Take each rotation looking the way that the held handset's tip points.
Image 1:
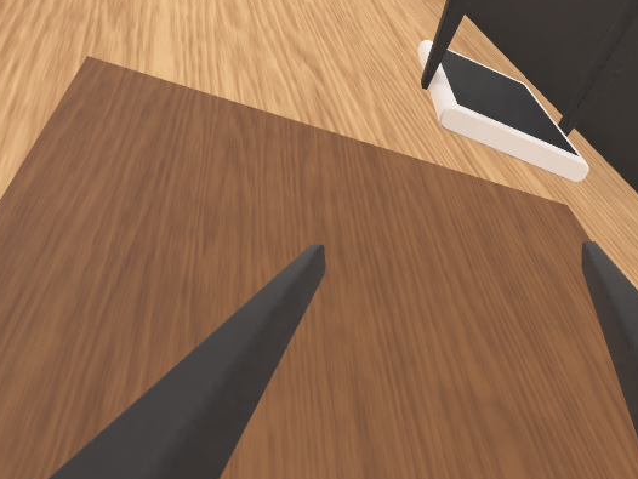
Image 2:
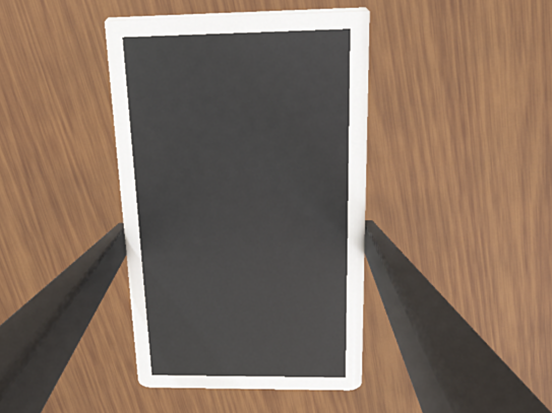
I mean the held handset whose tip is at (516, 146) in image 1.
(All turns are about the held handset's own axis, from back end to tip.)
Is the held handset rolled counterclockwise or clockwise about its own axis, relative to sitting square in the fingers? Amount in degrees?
0 degrees
